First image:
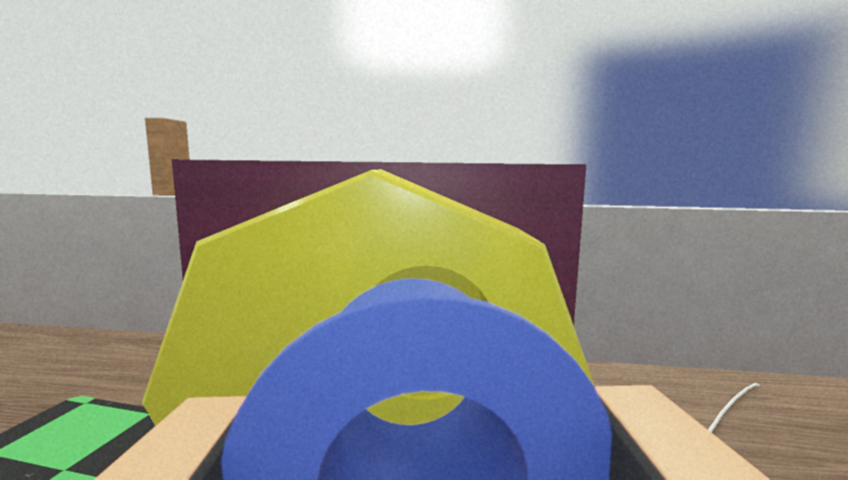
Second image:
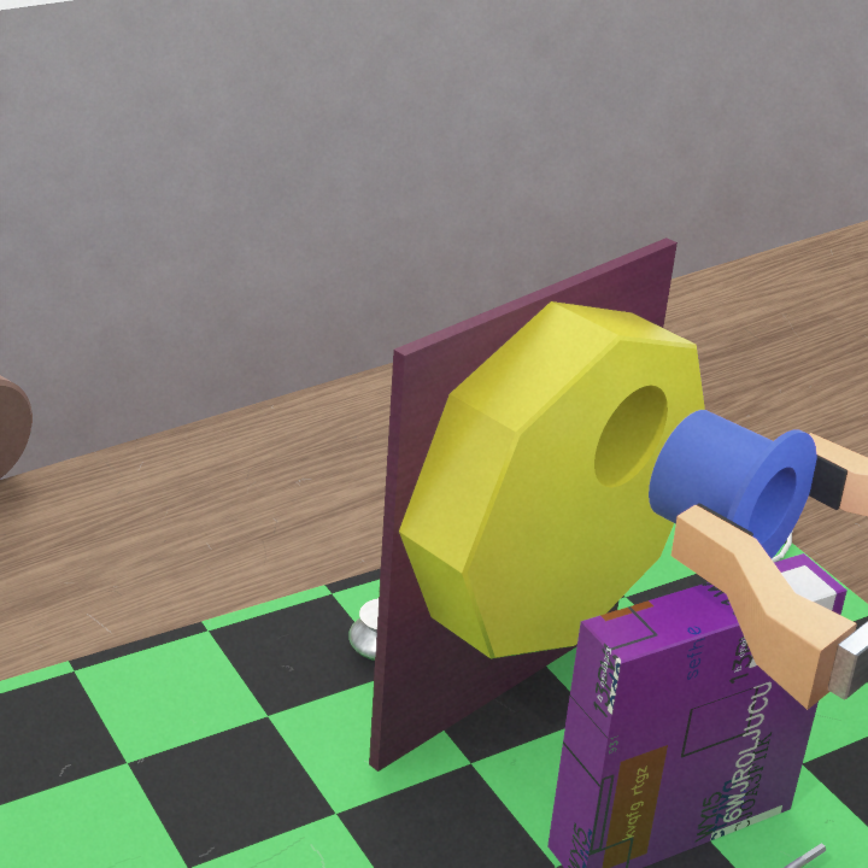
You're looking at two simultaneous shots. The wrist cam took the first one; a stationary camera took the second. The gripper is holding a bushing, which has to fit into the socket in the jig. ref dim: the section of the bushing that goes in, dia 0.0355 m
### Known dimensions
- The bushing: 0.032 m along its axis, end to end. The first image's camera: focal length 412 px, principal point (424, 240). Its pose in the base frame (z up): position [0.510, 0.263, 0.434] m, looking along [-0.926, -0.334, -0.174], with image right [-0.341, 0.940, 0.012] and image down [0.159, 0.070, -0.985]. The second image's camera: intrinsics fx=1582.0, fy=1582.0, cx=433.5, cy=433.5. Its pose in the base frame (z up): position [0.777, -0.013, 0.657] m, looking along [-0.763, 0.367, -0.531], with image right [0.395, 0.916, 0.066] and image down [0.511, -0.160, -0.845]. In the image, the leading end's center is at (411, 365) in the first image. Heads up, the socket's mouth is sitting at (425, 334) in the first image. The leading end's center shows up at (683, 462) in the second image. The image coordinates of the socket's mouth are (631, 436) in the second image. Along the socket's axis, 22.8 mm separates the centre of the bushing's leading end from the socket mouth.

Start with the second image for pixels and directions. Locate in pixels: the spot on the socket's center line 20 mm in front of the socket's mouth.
(681, 463)
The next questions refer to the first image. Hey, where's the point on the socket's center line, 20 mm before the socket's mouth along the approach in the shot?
(427, 373)
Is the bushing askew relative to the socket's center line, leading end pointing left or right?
Left
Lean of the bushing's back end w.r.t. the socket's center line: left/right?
Right
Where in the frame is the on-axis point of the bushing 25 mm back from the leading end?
(420, 449)
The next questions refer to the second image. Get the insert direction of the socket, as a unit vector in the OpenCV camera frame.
[-0.70, -0.42, 0.58]
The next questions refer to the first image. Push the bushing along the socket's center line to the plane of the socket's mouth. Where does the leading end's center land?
(412, 322)
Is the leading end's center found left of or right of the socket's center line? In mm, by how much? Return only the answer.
Left, 3.2 mm
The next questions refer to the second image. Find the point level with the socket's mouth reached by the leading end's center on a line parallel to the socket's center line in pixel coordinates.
(626, 431)
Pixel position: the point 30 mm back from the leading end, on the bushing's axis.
(766, 503)
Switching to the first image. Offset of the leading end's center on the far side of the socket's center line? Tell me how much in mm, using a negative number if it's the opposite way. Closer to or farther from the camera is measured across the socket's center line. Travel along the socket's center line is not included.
-3.2
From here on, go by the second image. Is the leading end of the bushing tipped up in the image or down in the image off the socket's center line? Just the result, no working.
Down
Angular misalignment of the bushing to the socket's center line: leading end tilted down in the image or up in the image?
Down
